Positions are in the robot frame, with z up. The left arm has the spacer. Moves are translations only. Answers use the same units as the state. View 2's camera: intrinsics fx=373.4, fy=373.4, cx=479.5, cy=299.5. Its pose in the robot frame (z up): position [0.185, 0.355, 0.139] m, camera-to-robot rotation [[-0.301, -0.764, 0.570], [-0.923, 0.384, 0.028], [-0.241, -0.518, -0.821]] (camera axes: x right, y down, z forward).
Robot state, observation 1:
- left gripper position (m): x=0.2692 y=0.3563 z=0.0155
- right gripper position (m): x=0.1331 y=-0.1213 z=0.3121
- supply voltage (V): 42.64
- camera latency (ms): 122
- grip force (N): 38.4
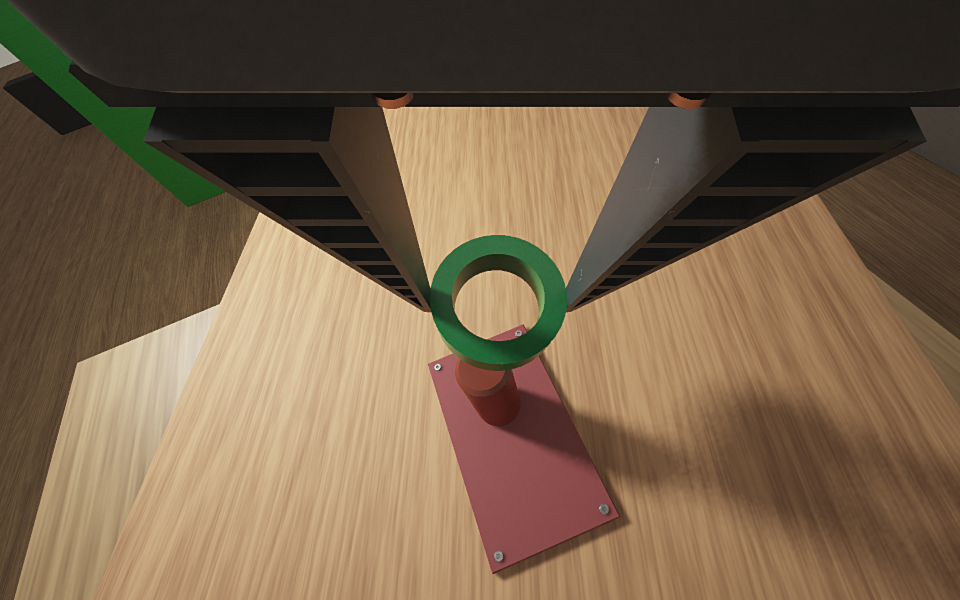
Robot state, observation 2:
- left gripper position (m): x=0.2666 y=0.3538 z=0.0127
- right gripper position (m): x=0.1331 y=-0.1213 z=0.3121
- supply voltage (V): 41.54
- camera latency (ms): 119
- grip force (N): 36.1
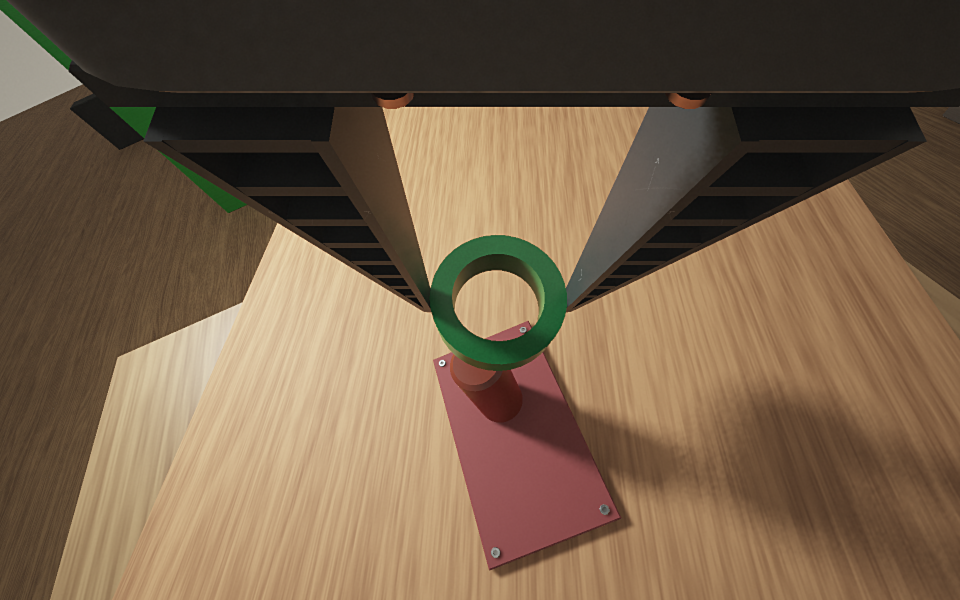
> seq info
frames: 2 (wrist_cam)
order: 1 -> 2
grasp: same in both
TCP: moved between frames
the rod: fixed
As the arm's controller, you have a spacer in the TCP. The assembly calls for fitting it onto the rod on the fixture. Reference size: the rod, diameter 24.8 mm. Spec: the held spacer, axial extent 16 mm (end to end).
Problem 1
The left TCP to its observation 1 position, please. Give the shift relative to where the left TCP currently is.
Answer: x=0.0026 y=0.0025 z=0.0028

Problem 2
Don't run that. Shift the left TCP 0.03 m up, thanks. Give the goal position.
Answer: x=0.2666 y=0.3538 z=0.0427
